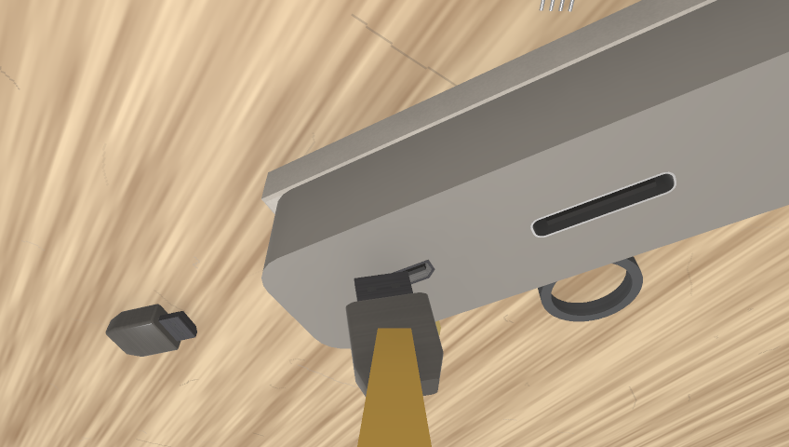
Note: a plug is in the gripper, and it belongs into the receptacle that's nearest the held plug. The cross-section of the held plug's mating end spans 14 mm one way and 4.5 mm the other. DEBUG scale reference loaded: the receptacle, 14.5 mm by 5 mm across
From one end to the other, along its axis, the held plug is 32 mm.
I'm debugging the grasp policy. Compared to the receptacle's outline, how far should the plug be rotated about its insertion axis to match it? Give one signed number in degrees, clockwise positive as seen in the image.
-27°
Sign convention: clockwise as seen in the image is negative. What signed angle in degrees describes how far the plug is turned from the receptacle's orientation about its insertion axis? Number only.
-27
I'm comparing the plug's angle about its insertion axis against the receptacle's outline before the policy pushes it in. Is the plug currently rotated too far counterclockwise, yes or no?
No.
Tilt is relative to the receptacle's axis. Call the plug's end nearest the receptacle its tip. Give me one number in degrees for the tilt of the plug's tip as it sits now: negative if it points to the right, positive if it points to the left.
+9°
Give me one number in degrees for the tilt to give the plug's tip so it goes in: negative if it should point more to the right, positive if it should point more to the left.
-9°
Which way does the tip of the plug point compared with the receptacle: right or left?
Left
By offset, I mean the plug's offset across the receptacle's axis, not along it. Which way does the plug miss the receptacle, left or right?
left
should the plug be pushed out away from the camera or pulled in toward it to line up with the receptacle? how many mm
pushed out away from the camera, 3.5 mm
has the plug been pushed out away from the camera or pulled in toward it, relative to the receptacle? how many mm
pulled in toward the camera, 3.5 mm
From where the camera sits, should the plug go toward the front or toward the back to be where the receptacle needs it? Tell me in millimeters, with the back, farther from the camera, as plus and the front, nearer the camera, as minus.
+3.5 mm
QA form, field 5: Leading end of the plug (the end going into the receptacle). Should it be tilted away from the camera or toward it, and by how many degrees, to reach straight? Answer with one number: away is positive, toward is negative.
6°
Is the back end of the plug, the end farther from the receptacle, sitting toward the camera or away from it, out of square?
Away from it
